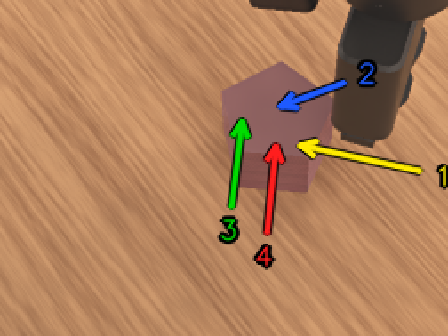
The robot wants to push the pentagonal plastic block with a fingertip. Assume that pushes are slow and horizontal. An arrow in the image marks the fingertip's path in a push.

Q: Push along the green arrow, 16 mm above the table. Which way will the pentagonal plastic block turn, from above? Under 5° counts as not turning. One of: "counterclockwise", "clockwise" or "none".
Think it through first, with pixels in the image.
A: The push goes from [231, 206] to [242, 121].
In the image, it goes mostly up.
The center of mass is at [276, 130].
The push's line passes left of the center of mass.
Pushing up, left of the center of mass, turns it clockwise.
Answer: clockwise
